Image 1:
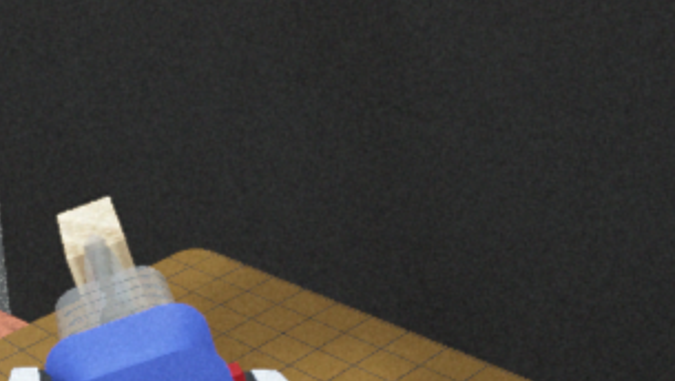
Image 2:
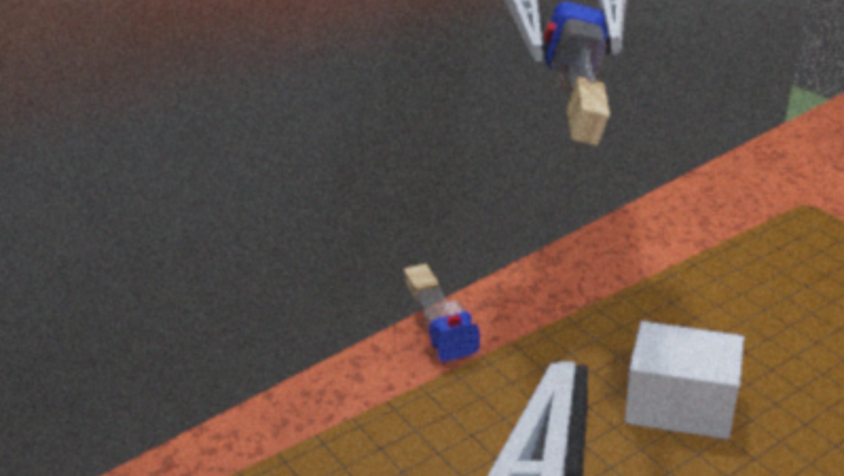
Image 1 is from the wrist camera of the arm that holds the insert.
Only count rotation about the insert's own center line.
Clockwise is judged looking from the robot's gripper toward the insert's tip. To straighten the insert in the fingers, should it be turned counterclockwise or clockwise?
clockwise
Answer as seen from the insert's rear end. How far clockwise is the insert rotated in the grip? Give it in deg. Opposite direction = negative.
-21.7
